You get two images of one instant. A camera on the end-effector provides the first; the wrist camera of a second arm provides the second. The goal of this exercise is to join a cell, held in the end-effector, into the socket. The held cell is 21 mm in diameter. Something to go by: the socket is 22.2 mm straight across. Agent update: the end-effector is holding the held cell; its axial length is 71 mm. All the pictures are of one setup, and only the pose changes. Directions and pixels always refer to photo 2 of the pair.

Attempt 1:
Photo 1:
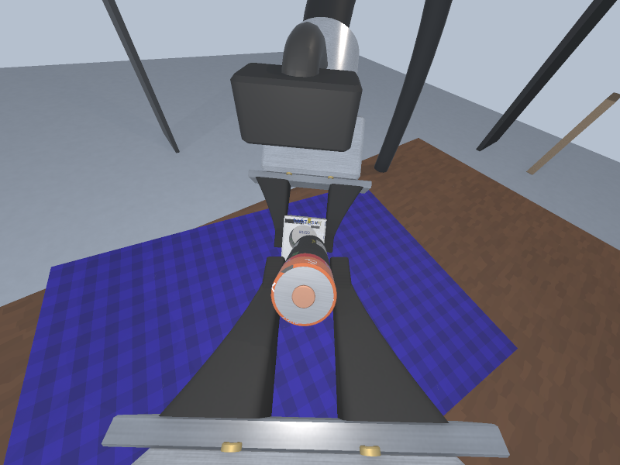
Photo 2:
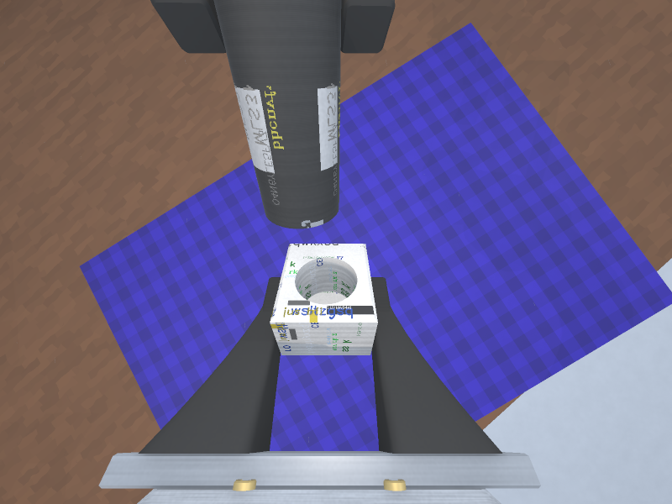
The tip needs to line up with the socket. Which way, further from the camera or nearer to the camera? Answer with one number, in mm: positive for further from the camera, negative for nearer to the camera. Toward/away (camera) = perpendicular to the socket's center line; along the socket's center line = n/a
-4
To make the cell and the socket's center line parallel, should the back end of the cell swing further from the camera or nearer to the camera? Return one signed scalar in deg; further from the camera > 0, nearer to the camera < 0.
0.1

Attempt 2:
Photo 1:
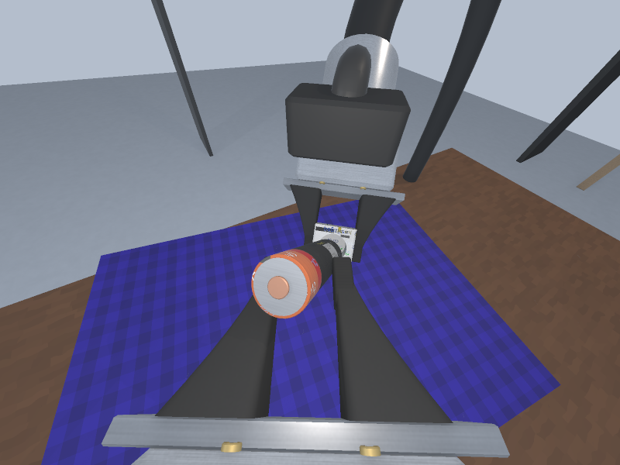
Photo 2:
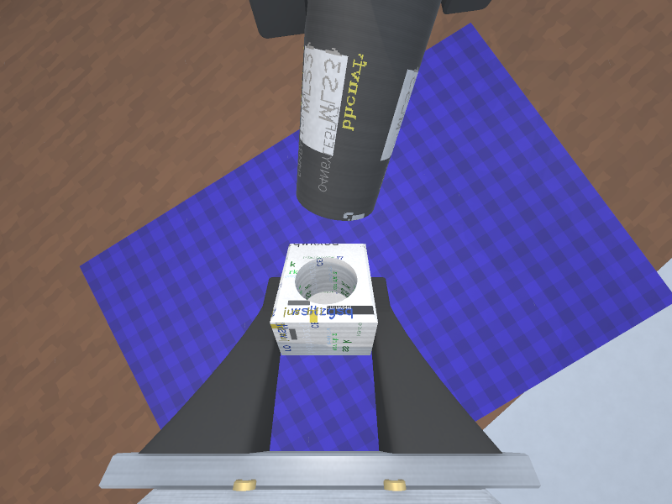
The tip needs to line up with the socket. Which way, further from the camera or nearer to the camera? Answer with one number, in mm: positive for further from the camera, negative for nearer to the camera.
-1
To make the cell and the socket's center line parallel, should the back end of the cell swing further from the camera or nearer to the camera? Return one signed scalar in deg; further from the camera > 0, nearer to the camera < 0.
1.5
